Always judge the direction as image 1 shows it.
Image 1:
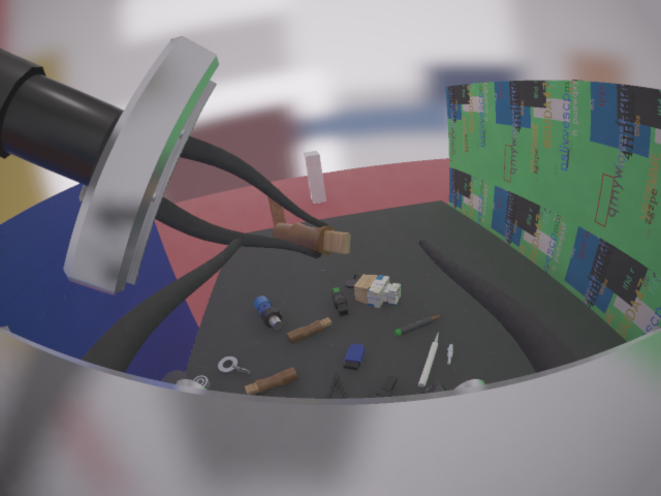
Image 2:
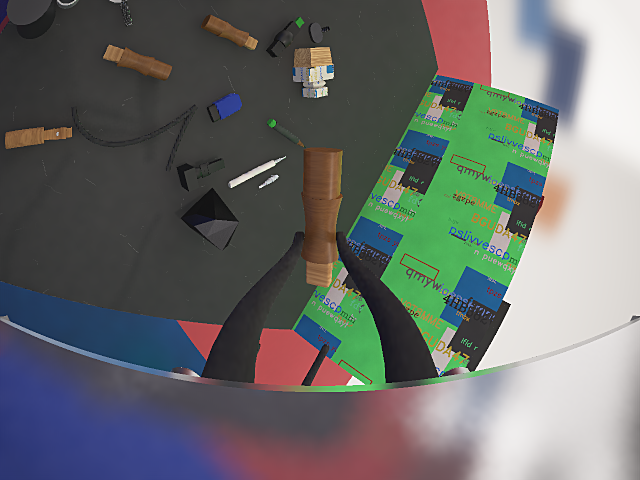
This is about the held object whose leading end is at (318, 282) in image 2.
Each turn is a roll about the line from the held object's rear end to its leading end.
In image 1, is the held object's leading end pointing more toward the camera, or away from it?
toward

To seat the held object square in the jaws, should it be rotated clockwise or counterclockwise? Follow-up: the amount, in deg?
clockwise, 20°
